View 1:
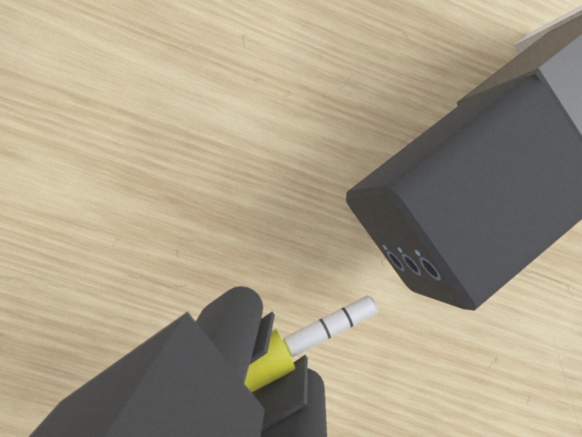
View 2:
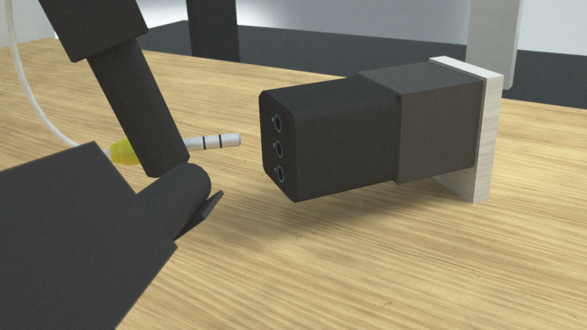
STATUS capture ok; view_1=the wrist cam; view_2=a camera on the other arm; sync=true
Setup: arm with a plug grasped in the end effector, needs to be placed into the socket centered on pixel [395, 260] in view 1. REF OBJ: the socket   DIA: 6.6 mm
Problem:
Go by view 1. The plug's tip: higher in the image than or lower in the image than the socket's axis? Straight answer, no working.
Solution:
Lower
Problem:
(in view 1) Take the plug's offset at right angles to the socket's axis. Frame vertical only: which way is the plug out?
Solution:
Toward the bottom
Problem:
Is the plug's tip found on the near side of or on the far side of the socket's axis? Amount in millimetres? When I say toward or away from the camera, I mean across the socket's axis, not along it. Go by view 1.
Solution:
21 mm to the near side
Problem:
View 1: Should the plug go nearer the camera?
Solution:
No
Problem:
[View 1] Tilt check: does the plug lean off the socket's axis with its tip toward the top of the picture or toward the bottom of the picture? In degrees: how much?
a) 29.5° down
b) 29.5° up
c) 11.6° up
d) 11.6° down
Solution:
d
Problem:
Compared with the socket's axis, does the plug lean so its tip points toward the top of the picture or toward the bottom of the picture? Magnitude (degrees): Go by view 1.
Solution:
11.6° down
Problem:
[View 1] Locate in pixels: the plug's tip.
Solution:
[374, 303]
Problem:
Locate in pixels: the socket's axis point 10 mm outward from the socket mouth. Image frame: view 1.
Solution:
[373, 278]
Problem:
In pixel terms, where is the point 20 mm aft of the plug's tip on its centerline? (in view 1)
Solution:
[315, 333]
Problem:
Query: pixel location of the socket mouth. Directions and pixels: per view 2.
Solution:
[280, 174]
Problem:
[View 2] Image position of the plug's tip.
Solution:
[240, 139]
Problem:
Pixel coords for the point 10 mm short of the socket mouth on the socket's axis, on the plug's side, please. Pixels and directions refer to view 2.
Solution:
[261, 178]
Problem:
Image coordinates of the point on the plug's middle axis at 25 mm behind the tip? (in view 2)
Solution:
[187, 145]
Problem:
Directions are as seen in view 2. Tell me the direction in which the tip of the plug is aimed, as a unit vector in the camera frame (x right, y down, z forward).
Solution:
[0.98, -0.12, 0.15]
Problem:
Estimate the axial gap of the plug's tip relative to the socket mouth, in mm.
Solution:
19
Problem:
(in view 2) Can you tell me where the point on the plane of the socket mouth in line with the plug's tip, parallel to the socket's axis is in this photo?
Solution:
[277, 132]
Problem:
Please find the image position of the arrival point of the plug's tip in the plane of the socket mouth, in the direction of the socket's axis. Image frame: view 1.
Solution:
[421, 264]
